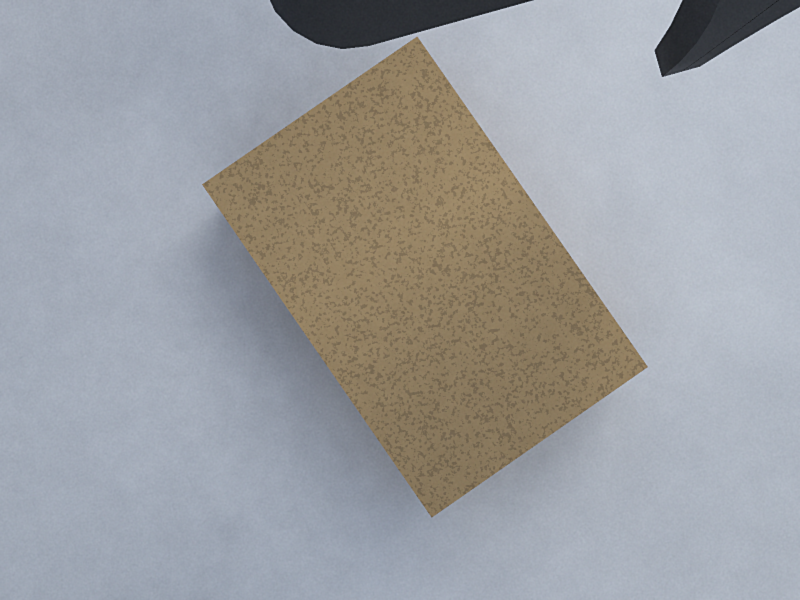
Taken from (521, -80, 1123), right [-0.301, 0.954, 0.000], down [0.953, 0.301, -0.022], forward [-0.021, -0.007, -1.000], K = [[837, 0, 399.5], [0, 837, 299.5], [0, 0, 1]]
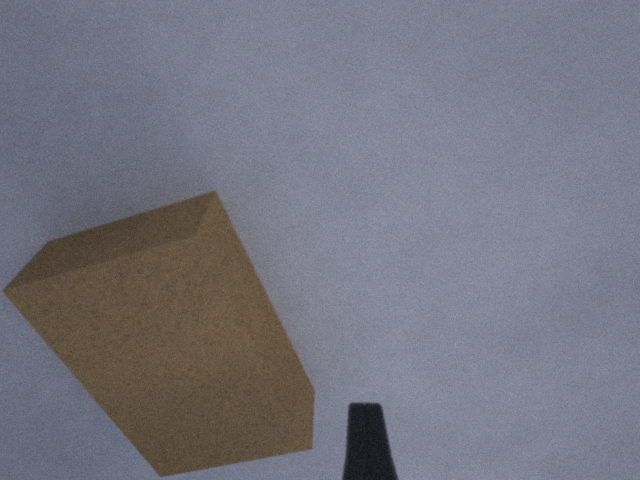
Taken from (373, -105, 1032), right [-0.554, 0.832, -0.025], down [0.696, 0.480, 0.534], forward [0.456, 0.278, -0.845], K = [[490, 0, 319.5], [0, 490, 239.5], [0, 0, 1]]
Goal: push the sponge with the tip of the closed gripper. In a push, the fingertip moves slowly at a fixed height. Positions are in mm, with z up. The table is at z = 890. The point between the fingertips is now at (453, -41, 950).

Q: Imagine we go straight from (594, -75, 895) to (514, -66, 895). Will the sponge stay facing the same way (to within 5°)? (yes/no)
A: no
